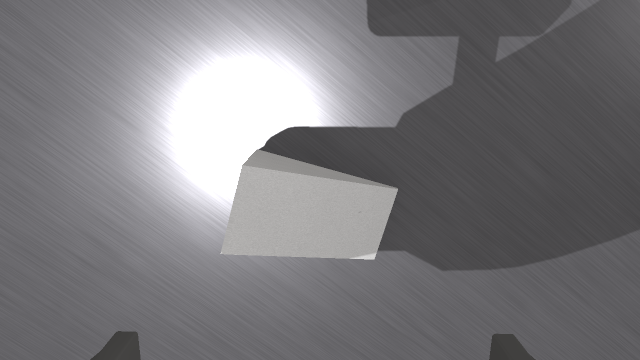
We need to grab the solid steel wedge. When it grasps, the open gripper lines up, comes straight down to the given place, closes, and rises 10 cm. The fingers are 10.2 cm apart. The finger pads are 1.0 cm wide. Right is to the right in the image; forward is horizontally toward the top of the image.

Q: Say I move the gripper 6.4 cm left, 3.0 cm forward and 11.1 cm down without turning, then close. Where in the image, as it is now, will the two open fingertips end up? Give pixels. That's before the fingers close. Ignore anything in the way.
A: (105, 170) and (293, 172)

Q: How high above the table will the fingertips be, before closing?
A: 1.8 cm

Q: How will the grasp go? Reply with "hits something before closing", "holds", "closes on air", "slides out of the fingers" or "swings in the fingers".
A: hits something before closing
